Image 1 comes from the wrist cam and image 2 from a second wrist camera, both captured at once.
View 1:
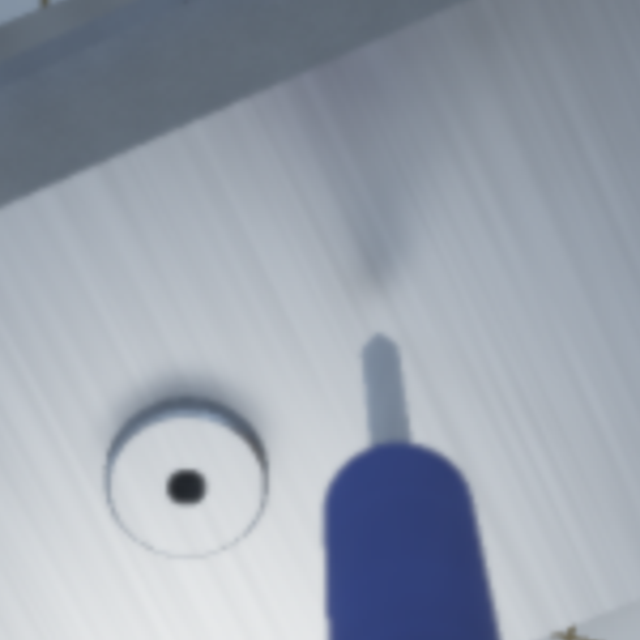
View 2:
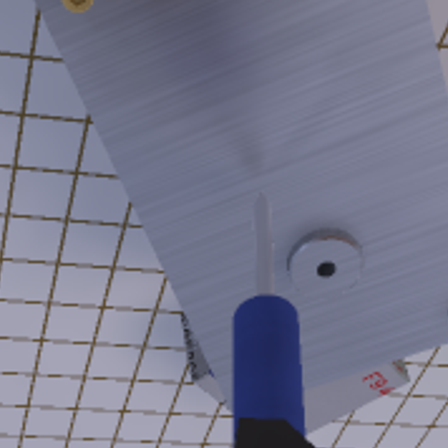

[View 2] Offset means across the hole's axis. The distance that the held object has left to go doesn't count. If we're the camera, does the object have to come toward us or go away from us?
away from us
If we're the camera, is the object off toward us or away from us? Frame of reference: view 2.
toward us
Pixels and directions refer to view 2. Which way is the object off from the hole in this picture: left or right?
left
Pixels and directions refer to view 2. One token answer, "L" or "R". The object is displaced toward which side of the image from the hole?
L
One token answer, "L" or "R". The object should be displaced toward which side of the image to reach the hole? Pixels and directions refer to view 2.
R
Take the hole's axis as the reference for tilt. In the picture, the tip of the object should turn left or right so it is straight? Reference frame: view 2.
left
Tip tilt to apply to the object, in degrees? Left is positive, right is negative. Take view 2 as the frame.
+5°
